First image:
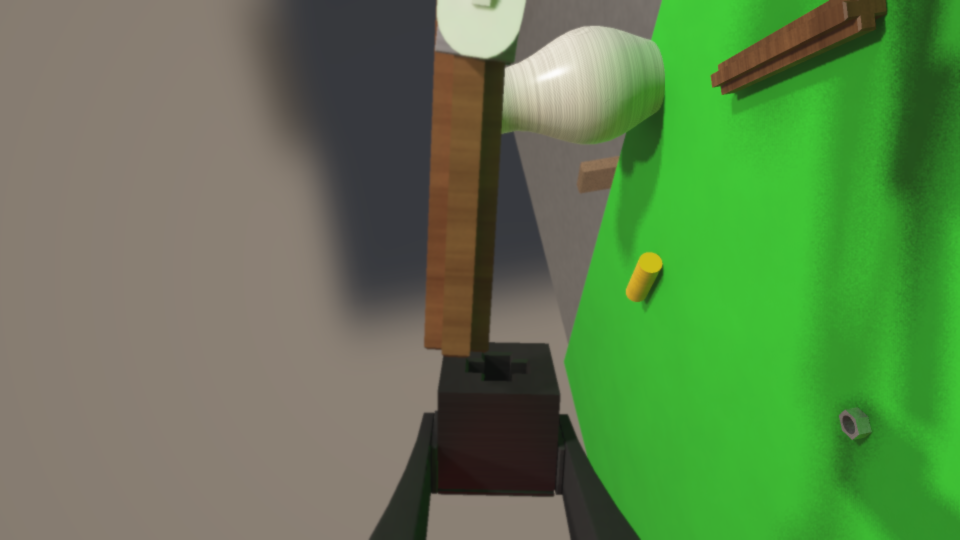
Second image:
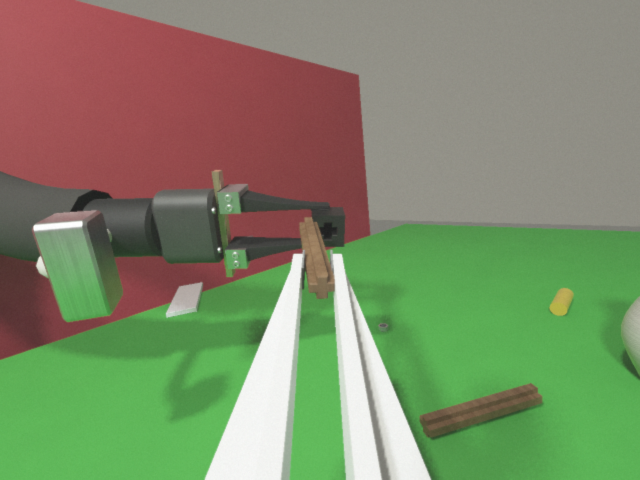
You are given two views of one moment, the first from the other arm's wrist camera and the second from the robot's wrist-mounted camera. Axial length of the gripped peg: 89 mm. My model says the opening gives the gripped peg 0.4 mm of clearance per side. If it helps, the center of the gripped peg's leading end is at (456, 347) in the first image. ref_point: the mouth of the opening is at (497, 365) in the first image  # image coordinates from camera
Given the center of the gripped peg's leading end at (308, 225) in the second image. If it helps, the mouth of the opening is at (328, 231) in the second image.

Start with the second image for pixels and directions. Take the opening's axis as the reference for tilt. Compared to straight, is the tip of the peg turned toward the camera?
Yes

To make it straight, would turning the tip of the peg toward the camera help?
No

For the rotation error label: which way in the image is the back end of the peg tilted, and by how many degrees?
Right, 6.2°

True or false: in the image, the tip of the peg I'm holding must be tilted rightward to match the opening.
True

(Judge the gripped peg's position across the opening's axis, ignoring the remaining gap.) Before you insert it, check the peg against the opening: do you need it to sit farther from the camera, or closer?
Farther

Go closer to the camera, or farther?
Farther.
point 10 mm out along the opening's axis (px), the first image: (499, 326)
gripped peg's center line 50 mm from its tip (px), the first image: (468, 96)
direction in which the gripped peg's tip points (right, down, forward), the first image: [-0.05, 0.98, 0.20]
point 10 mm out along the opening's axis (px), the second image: (328, 235)
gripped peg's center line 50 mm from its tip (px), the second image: (314, 253)
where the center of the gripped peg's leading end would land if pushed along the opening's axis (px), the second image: (308, 220)
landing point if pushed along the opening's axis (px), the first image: (456, 398)
